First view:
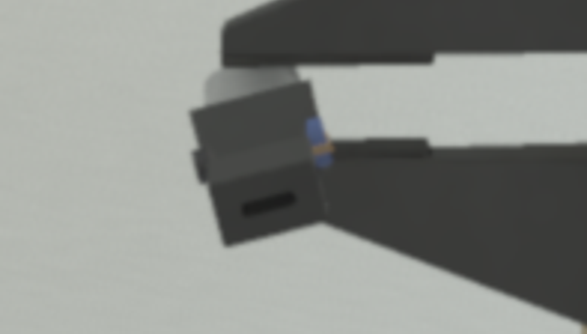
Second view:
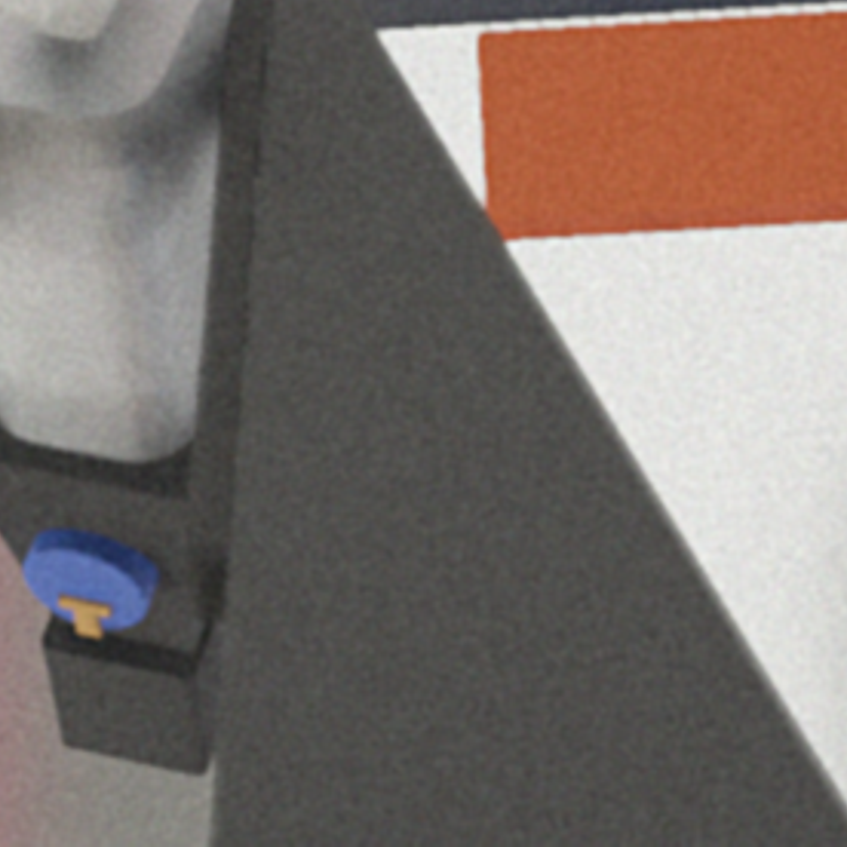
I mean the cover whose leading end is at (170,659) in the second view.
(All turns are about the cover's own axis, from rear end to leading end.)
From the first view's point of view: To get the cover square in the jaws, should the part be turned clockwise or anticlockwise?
clockwise
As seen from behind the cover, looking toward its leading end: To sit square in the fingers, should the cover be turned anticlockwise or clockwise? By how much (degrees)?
anticlockwise, 13.8 deg
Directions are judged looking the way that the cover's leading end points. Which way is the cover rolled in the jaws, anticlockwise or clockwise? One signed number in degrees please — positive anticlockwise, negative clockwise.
-13.8
